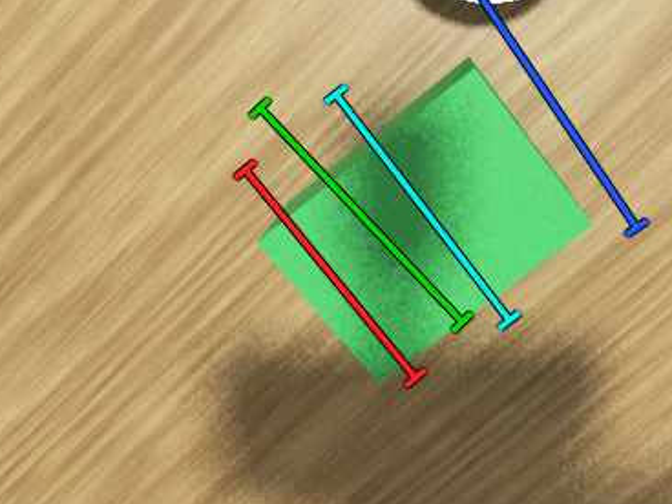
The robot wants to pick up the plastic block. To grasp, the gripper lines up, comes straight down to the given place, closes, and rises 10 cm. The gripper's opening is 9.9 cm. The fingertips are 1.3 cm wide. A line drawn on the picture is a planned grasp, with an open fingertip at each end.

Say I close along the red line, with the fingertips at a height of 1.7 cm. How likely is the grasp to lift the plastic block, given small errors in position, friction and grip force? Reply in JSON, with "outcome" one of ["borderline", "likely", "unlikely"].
{"outcome": "likely"}
